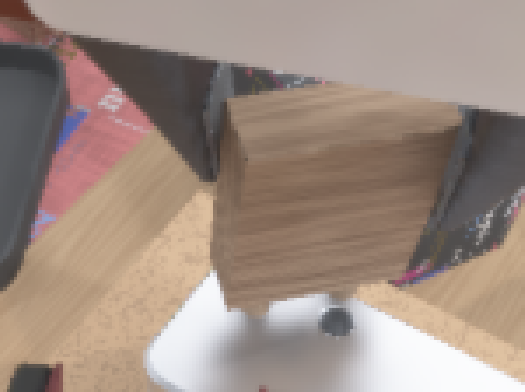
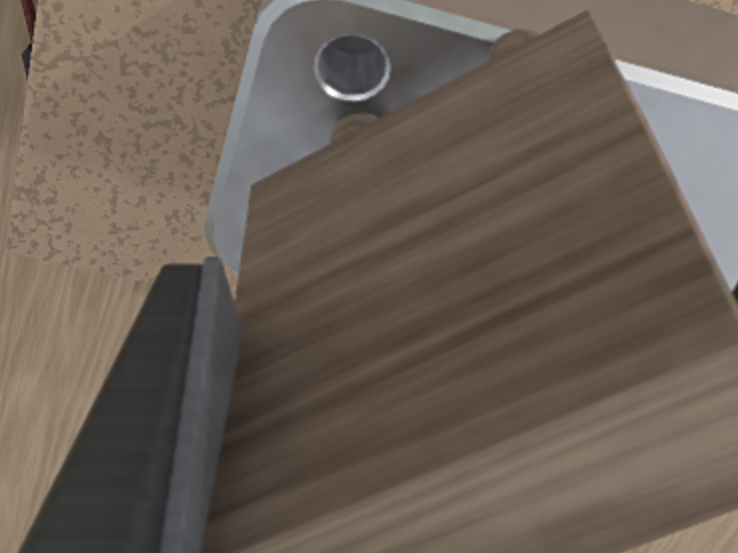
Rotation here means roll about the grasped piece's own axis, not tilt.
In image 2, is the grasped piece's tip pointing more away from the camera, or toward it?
Away
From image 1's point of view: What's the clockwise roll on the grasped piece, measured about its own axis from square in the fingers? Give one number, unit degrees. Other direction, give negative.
-30
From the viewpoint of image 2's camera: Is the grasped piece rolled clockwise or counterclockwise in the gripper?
Counterclockwise
